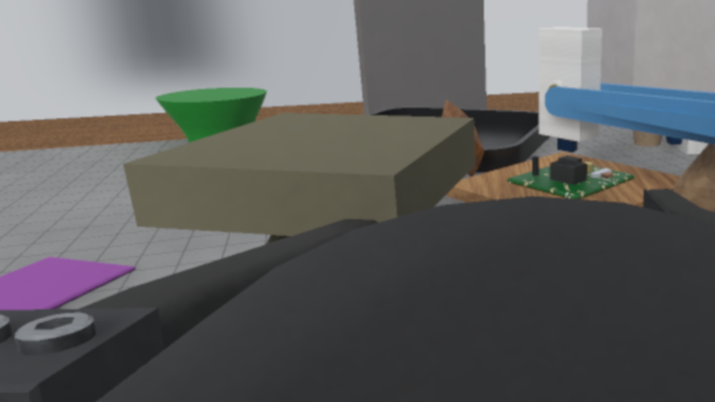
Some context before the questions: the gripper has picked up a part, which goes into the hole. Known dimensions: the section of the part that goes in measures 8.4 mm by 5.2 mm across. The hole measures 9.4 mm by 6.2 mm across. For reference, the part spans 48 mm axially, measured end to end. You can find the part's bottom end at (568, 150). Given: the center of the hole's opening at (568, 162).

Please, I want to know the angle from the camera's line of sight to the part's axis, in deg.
76.4 degrees

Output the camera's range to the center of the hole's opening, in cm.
24.6 cm

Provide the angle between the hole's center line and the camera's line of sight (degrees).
75.3 degrees

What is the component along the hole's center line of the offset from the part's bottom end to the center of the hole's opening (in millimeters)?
4.5 mm

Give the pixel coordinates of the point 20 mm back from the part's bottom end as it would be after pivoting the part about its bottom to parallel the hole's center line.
(569, 100)

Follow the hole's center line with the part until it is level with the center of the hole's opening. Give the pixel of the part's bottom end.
(568, 161)

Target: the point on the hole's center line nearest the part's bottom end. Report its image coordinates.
(568, 151)

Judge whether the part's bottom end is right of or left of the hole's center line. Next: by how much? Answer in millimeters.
left, 0.3 mm

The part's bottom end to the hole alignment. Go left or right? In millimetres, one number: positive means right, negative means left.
0.3

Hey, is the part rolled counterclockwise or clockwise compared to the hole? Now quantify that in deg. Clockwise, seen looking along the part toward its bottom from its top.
Unclear from this view: probably between 21.0 degrees clockwise and 10.0 degrees counterclockwise. I'd look again from closer, or from another side.
